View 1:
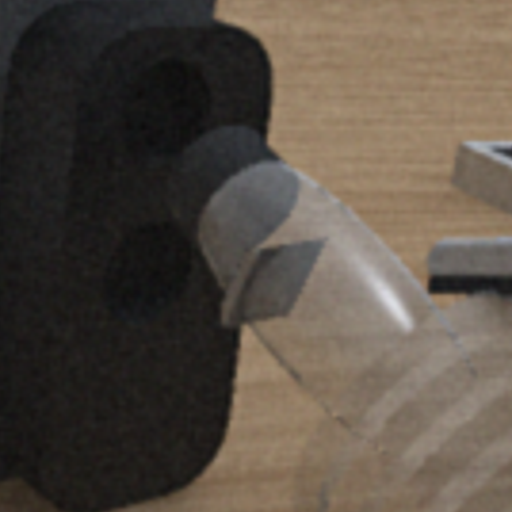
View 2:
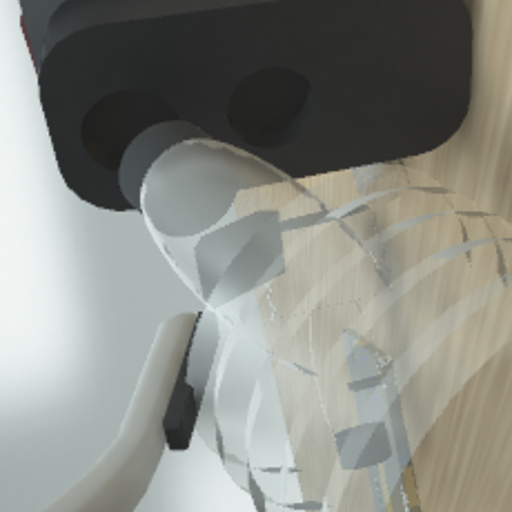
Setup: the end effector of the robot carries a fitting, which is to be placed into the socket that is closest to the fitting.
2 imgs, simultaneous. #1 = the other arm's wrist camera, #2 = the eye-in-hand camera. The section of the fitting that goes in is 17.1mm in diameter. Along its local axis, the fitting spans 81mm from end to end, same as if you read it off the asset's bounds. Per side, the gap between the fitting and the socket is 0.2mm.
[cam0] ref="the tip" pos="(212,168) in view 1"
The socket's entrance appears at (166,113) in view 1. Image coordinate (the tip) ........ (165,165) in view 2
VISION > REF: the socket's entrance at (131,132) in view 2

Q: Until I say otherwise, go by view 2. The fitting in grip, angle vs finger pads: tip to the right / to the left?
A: Left
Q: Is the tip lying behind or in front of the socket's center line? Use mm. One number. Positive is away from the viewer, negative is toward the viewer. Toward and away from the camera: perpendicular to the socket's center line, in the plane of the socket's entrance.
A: 0.0
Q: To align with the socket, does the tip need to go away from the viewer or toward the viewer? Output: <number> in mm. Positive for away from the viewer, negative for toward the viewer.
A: 0.0
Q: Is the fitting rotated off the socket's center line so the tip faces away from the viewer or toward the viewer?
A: Away
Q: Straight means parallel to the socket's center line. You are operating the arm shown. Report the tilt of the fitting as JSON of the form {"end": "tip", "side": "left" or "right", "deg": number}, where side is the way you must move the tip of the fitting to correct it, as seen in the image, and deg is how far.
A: {"end": "tip", "side": "right", "deg": 21}
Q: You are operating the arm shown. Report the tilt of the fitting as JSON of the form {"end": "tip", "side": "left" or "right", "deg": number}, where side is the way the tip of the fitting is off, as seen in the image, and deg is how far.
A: {"end": "tip", "side": "left", "deg": 21}
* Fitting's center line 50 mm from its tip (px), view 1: (423,405)
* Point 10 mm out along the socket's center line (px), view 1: (206,130)
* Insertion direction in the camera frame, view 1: [-0.61, -0.27, 0.74]
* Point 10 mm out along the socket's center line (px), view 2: (134,160)
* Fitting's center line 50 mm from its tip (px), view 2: (338,316)
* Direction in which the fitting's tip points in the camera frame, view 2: [-0.64, -0.35, 0.69]
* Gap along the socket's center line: 12.9 mm
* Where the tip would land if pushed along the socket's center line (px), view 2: (160,129)
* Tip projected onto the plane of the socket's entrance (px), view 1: (161,145)
